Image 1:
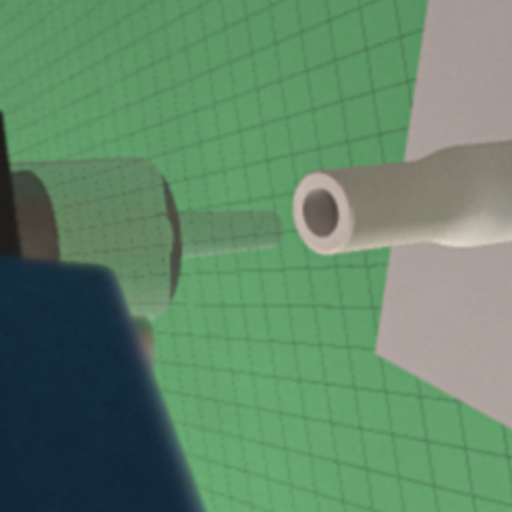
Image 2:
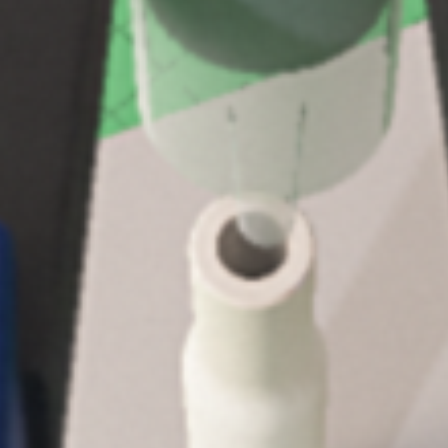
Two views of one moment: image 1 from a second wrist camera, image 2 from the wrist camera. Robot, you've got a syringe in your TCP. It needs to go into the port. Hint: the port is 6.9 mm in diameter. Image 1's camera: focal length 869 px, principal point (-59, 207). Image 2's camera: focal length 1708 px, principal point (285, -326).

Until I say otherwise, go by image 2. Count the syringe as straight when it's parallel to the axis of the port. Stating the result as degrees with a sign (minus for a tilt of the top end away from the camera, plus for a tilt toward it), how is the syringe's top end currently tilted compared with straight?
-3.1°
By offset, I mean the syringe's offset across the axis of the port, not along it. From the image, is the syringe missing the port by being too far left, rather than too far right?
No
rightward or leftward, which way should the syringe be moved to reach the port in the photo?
leftward
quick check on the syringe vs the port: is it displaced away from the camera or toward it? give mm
toward the camera, 3 mm
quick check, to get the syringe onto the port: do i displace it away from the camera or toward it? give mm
away from the camera, 3 mm
